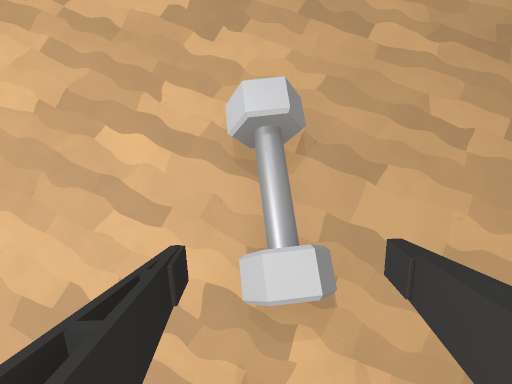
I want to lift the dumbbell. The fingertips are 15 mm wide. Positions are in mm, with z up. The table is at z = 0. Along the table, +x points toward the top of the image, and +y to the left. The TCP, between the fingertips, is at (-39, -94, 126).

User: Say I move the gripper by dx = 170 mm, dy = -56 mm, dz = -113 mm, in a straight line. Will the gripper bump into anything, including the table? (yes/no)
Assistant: yes
